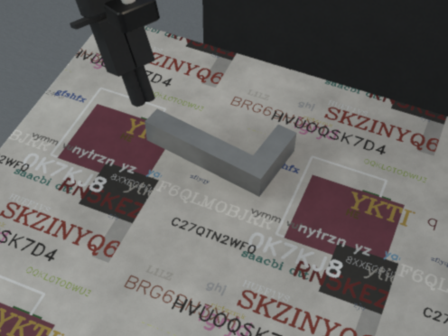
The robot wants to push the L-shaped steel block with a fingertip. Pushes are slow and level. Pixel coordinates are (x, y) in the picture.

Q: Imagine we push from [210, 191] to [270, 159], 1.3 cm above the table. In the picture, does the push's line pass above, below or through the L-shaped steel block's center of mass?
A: Below it

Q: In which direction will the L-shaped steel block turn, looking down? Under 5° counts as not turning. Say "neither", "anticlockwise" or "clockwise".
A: anticlockwise
